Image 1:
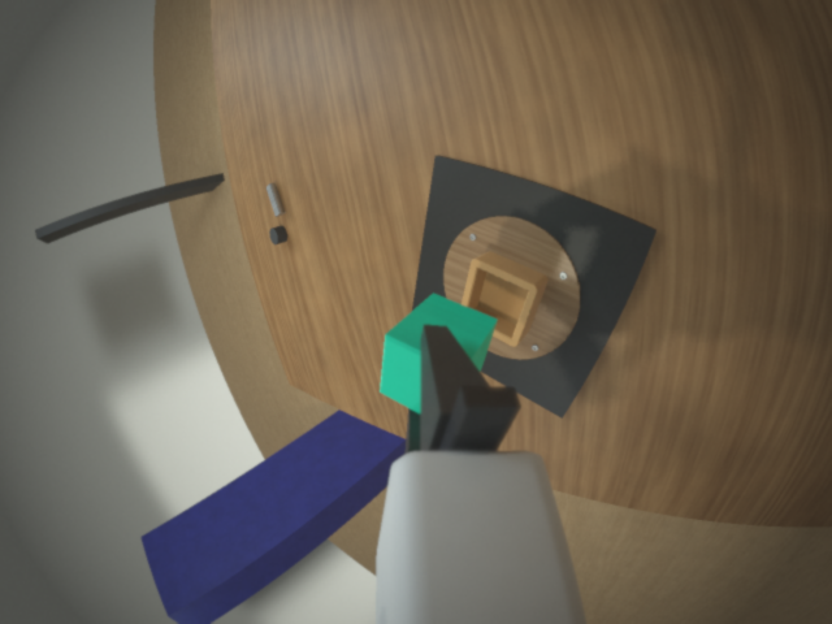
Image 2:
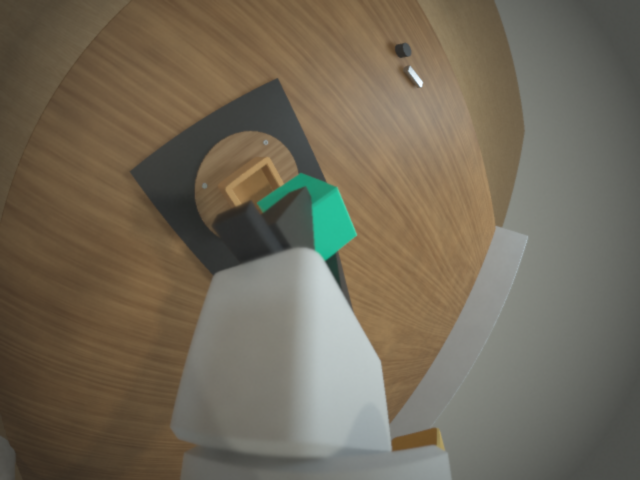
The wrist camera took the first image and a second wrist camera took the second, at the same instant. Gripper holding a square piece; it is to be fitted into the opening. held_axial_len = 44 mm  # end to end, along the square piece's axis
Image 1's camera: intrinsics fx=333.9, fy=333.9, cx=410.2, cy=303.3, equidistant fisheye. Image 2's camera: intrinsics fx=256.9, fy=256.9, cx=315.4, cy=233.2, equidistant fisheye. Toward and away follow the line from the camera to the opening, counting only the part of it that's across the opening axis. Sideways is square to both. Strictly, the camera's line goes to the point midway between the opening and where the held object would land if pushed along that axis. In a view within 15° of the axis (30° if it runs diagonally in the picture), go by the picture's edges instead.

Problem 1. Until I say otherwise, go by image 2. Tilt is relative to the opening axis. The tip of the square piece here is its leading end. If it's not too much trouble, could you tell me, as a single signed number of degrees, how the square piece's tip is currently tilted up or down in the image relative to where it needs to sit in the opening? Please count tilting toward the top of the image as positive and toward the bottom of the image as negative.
+7°
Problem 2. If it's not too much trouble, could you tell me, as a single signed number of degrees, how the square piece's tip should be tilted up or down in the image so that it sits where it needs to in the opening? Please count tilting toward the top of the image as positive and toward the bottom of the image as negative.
-7°
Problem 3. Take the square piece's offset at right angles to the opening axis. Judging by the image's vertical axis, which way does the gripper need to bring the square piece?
Up
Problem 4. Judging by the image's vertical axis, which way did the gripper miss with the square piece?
Down
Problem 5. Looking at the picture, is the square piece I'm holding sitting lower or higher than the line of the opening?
lower
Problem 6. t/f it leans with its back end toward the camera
true
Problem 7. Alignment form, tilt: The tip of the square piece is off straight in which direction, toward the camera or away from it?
The tip is off straight by 5° away from the camera.
